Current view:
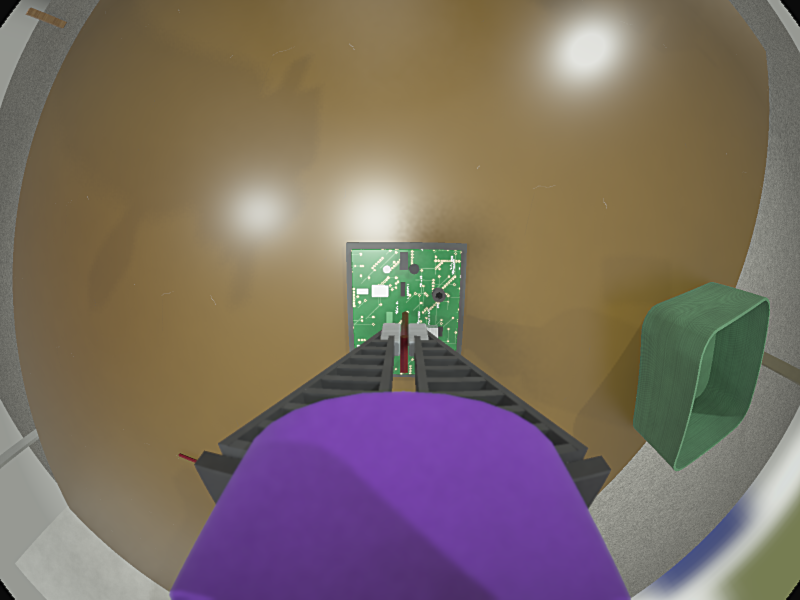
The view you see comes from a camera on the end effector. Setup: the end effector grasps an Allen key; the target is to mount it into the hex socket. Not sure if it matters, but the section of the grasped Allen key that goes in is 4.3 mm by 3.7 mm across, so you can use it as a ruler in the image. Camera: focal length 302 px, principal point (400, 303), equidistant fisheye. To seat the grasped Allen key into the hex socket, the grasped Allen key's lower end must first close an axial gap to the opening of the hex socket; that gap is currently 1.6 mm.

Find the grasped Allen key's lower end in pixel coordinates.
(405, 314)

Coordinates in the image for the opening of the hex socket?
(439, 295)

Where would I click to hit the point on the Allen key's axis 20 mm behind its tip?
(404, 324)

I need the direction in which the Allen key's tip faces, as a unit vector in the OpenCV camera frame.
[0.02, -0.23, 0.97]

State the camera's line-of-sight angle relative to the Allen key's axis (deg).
16

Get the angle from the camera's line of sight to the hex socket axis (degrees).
13

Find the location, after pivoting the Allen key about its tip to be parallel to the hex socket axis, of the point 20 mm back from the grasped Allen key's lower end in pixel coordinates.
(404, 324)

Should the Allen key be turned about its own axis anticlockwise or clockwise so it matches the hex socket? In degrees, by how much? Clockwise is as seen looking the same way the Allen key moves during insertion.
Can't tell exactly from this view: somewhere between 7 degrees clockwise and 27 degrees anticlockwise. I'd look again from closer, or from another side.

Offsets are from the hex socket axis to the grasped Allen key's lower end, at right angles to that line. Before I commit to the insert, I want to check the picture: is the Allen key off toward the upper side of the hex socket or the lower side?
It's off toward the lower side in the picture.

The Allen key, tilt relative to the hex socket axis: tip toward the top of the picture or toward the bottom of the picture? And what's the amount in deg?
0 degrees
